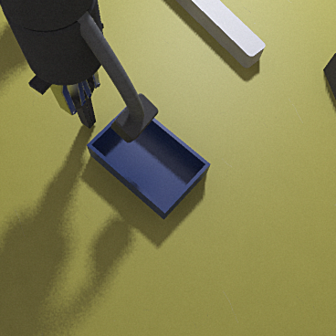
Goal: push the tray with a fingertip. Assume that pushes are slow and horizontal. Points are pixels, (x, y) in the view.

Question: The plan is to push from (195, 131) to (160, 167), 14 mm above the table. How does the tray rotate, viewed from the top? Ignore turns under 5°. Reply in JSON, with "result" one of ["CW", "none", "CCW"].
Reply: {"result": "CW"}
